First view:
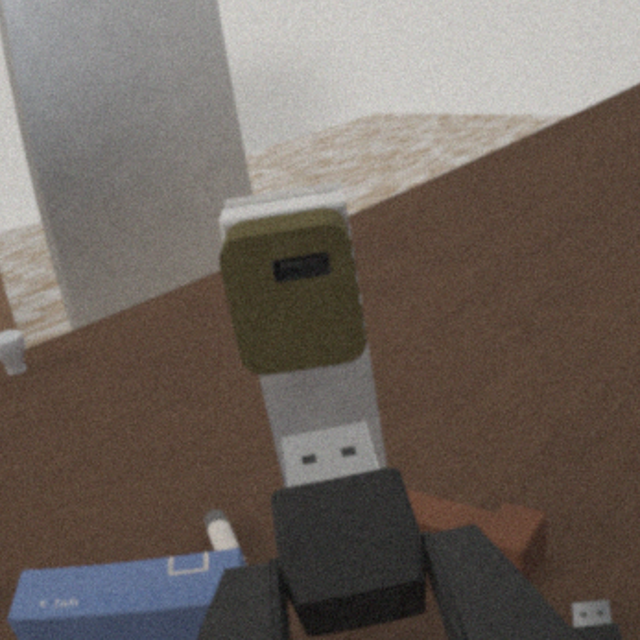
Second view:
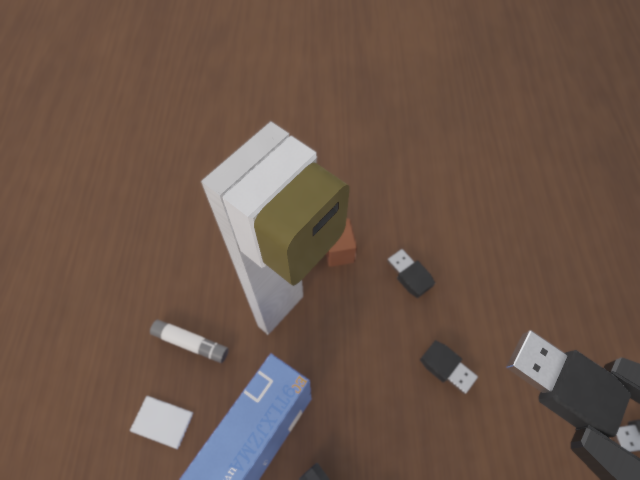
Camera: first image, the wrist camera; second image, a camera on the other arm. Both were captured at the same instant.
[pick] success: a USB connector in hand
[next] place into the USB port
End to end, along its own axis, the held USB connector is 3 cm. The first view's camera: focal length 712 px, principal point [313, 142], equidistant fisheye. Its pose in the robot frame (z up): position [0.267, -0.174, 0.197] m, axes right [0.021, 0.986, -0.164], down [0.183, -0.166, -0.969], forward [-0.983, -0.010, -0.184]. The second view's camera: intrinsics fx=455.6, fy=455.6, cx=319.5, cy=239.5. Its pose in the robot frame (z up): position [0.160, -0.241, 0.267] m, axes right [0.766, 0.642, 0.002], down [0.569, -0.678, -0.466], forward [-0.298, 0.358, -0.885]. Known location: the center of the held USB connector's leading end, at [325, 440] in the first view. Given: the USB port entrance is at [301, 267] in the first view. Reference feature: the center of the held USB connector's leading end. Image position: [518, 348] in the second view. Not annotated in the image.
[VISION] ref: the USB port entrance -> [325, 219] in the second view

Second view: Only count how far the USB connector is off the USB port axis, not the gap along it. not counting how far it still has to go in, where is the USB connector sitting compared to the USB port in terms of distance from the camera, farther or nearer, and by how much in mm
farther, 2.2 mm
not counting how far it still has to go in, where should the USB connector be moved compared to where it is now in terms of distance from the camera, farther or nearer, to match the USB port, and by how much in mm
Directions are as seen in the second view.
nearer, 2.2 mm
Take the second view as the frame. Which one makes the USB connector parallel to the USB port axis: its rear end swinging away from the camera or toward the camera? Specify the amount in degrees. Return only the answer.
toward, 9°
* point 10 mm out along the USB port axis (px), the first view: [301, 283]
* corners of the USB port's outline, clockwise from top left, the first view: [272, 261], [326, 252], [330, 273], [276, 281]
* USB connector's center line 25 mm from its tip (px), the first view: [356, 577]
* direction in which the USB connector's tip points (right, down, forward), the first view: [-0.13, -0.29, 0.95]
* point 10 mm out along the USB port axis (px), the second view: [350, 236]
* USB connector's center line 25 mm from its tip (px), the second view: [598, 403]
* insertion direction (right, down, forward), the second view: [-0.77, -0.57, 0.30]
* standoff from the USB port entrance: 68.1 mm
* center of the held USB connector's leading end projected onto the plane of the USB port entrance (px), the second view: [331, 215]
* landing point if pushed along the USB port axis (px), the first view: [314, 270]
